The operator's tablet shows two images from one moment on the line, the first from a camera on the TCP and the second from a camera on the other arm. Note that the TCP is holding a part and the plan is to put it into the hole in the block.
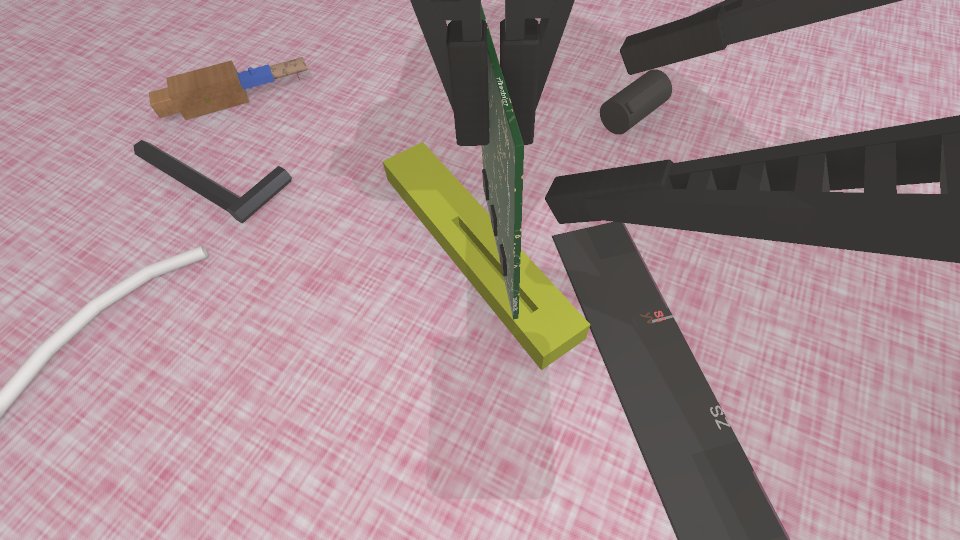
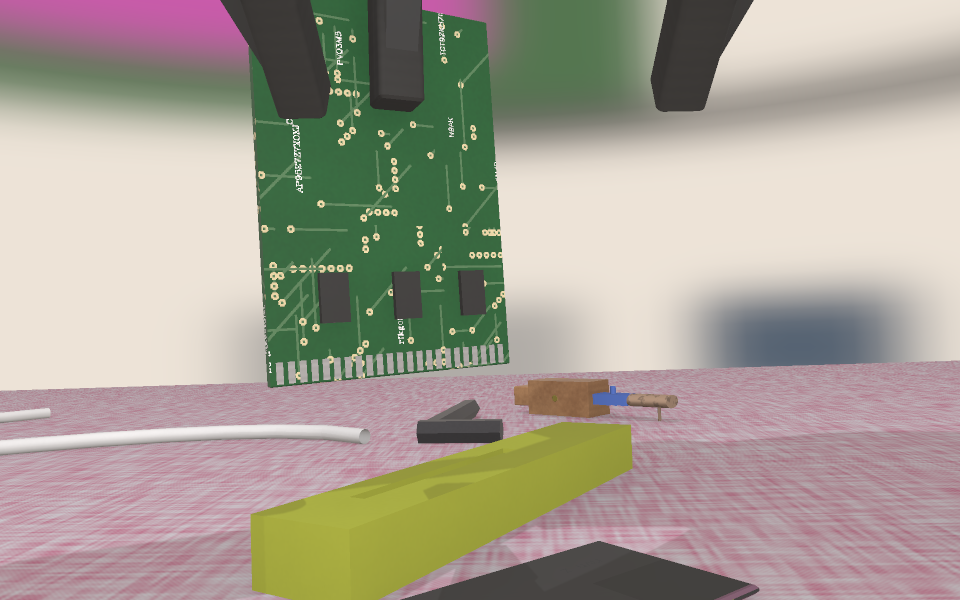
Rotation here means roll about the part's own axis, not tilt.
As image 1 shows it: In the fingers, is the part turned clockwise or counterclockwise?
counterclockwise
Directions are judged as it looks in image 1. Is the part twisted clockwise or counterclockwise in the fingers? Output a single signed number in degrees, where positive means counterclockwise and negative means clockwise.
10
